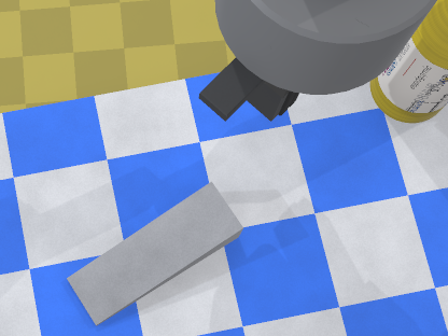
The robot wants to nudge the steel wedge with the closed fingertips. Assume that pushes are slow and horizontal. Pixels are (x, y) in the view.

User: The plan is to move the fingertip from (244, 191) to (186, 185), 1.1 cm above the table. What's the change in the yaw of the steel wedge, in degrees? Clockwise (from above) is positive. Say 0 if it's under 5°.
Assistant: -25

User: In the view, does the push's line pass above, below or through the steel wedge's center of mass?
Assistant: Above it

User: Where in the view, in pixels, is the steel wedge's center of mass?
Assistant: (171, 244)
